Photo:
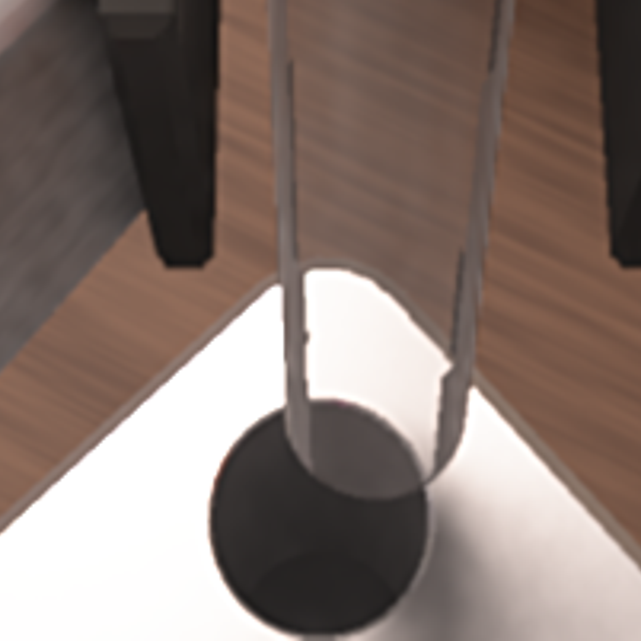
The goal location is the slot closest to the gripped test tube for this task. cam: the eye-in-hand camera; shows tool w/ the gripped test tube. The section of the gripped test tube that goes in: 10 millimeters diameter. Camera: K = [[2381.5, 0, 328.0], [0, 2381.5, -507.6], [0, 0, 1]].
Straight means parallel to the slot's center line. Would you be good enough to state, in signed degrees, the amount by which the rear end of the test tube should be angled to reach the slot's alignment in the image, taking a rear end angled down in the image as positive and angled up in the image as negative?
+7°
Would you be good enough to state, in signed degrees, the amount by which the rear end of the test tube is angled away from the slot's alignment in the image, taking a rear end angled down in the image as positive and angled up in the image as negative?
-7°
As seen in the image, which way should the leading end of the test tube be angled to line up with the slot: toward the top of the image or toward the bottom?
top
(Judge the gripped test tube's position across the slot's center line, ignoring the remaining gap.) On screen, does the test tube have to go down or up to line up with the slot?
Down
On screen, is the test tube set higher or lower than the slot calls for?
higher
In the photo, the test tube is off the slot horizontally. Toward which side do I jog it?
The left side
